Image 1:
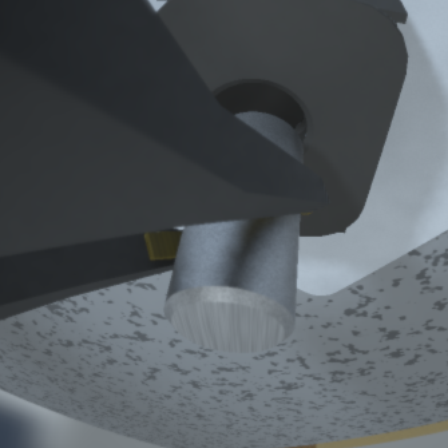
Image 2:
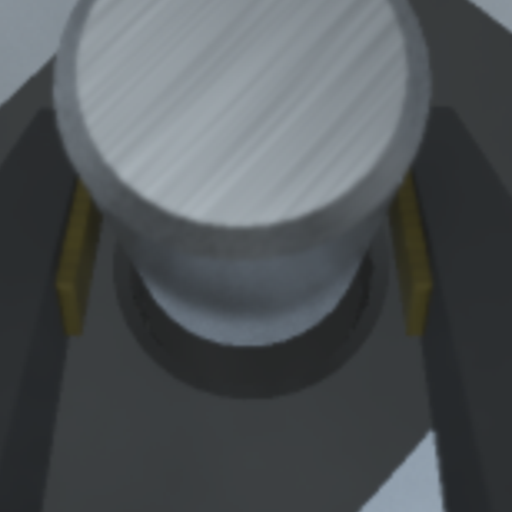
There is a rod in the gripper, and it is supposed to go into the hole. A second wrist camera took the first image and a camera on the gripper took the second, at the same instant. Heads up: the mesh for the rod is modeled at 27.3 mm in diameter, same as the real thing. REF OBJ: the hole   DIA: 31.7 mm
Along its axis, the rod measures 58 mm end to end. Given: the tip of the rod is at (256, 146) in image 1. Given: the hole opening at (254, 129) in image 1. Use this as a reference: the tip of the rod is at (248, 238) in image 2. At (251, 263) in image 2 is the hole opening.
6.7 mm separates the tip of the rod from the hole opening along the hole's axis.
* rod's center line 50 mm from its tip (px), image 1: (232, 296)
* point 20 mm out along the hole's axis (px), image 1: (245, 174)
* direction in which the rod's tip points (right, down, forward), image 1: [0.02, -0.78, 0.62]
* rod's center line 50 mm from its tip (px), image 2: (242, 102)
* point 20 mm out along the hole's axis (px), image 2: (250, 229)
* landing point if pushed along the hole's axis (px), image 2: (248, 249)
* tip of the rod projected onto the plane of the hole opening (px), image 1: (259, 133)

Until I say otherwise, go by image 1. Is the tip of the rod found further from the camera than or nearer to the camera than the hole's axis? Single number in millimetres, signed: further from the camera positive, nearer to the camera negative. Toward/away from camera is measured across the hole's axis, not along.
0.9

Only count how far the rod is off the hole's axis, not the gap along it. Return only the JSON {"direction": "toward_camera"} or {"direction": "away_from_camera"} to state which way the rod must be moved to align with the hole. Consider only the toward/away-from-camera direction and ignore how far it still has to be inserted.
{"direction": "toward_camera"}
